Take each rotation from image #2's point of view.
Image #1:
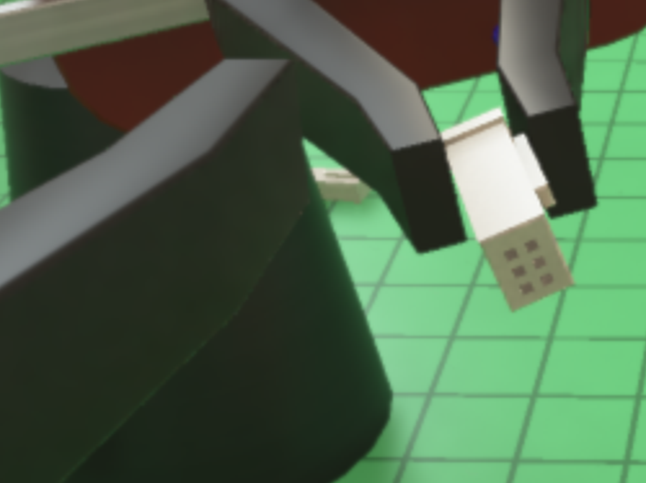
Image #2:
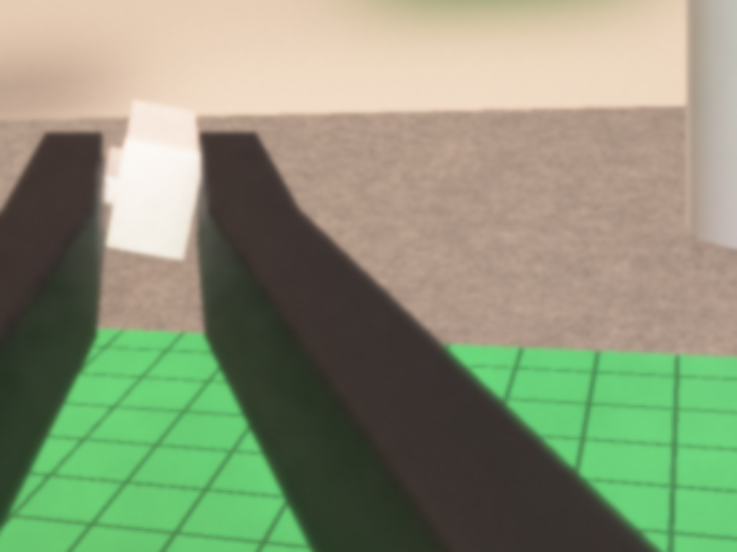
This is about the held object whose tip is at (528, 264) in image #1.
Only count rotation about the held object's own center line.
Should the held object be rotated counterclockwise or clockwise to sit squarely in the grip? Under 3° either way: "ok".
Counterclockwise

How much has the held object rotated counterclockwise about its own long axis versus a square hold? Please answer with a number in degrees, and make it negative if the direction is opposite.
-10
